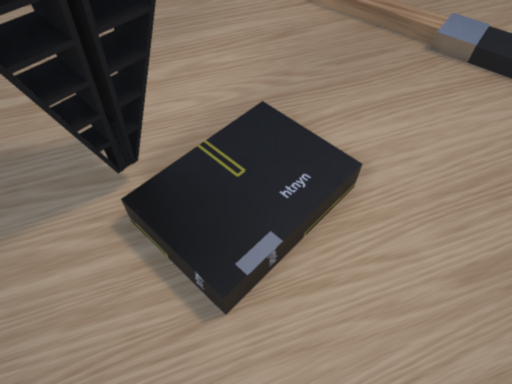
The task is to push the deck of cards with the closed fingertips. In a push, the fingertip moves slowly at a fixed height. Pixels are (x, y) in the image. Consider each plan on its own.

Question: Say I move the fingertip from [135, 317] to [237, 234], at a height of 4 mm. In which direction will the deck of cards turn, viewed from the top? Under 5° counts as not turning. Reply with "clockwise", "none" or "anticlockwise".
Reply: anticlockwise

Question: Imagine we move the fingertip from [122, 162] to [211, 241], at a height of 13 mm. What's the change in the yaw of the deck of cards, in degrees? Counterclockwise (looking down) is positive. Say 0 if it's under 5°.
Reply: 38

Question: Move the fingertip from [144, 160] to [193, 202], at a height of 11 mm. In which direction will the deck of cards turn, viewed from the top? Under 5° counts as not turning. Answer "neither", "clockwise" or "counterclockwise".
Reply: counterclockwise

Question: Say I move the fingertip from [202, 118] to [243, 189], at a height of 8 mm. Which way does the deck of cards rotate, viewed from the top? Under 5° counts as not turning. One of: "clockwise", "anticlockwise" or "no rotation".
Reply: no rotation

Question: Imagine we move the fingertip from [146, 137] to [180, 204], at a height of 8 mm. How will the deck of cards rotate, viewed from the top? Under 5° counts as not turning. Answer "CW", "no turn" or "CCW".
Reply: CCW

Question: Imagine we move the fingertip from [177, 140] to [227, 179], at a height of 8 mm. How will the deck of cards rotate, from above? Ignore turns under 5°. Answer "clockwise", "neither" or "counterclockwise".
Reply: neither

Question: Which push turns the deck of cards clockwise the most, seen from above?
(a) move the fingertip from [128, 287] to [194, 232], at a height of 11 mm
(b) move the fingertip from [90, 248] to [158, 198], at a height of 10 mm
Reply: (b)

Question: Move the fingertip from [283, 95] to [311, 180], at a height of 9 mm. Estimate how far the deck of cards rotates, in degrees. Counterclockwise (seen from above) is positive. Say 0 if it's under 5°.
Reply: -18

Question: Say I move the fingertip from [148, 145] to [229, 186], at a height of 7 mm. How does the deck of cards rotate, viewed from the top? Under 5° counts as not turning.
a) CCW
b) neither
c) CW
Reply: b

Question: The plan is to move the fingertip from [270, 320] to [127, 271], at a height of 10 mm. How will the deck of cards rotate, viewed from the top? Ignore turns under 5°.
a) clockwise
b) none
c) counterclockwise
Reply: a

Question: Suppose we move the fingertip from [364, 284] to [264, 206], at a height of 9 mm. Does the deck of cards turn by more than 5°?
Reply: No

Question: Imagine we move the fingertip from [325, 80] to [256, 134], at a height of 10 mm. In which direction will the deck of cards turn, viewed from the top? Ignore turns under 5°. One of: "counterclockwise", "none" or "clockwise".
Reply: counterclockwise

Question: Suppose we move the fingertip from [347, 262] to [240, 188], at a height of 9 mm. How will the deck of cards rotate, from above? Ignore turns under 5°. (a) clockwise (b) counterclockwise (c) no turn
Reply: c

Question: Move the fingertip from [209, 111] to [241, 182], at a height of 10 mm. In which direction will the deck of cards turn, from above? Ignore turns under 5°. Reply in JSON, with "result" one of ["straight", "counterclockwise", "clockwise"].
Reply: {"result": "straight"}
